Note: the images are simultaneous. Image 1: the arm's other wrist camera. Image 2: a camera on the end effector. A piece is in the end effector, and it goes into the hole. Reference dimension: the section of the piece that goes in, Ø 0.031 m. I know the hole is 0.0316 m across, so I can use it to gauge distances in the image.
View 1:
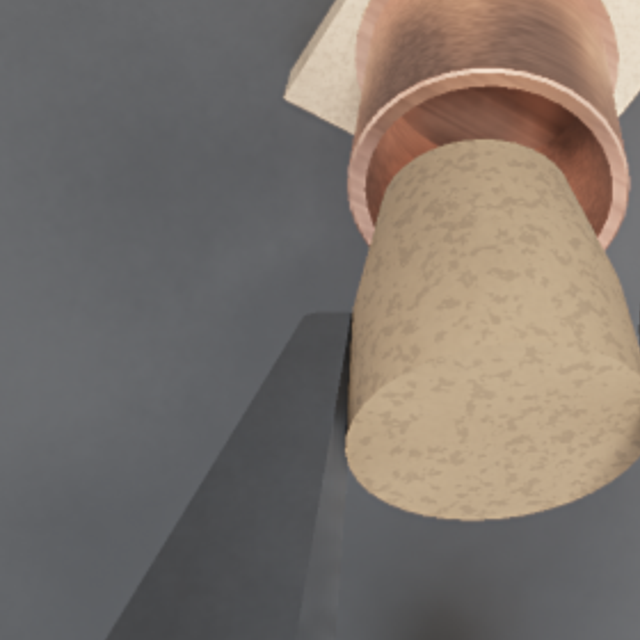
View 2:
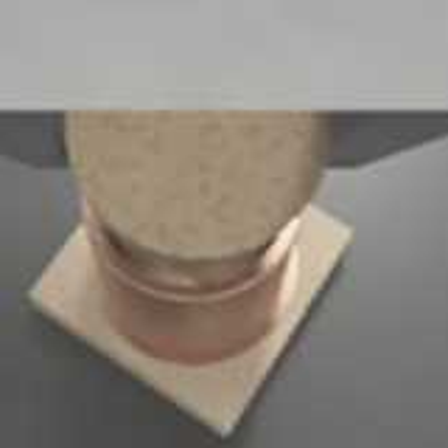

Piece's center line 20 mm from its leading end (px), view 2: (191, 150)
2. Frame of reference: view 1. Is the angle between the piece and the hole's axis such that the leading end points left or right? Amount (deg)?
5° left
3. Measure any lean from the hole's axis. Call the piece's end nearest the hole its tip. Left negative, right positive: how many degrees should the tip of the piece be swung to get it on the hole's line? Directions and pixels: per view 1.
5°
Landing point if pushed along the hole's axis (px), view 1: (478, 193)
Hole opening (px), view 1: (491, 194)
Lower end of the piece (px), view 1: (478, 209)
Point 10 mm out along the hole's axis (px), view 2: (192, 164)
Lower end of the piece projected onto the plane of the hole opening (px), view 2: (182, 188)
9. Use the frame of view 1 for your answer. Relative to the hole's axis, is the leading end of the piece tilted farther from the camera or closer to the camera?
Closer
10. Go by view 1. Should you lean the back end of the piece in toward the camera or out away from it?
toward
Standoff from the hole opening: 4 mm
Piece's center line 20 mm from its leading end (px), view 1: (492, 333)
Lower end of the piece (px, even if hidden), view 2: (181, 179)
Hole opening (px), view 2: (192, 189)
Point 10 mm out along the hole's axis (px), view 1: (491, 239)
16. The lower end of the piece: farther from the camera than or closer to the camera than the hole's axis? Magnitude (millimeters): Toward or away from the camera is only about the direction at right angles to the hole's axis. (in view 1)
0 mm
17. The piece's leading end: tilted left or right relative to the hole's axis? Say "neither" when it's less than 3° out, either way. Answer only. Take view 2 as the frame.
Left
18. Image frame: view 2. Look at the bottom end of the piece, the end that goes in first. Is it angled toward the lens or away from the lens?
away
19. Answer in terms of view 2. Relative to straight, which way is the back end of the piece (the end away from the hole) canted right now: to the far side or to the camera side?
Camera side
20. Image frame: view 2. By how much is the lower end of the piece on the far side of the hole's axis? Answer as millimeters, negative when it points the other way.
0
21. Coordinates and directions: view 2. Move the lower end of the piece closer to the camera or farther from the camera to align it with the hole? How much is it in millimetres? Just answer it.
0 mm
